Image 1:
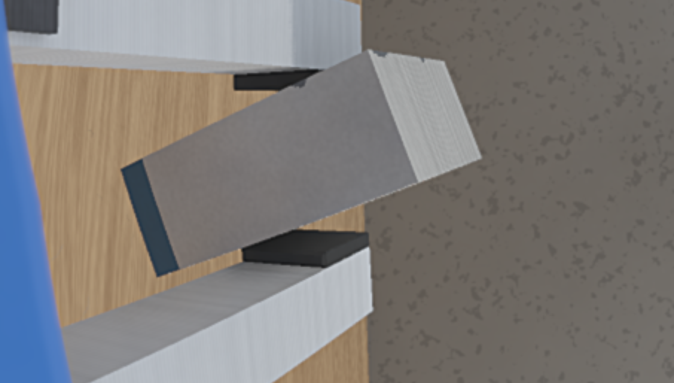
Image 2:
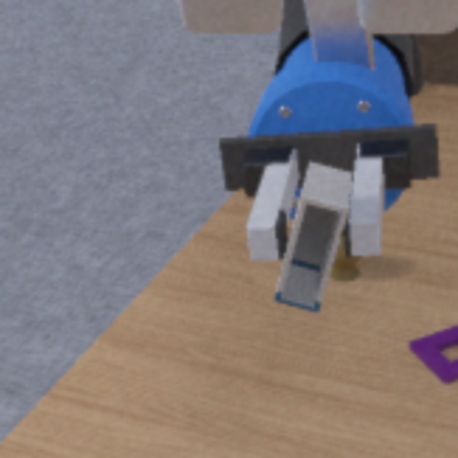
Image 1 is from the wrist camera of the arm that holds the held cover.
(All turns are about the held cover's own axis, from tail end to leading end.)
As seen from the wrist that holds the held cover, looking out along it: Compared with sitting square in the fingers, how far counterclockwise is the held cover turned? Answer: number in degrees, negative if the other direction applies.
20
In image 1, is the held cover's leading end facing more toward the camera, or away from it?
Away
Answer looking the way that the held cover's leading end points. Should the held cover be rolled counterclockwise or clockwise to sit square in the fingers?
Clockwise
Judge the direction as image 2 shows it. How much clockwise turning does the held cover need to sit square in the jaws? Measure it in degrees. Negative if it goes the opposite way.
-20
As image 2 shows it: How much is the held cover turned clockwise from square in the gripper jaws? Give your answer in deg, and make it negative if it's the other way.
20
